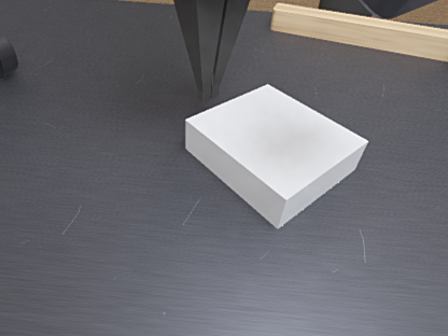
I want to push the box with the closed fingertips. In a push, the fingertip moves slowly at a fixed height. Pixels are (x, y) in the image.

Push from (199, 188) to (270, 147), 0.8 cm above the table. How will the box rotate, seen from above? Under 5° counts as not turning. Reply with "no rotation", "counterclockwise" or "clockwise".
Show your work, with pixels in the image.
In the image, it goes mostly right.
The center of mass is at (271, 145).
The push's line passes through the center of mass.
Pushing right, through the center of mass, slides it with almost no turn.
Answer: no rotation
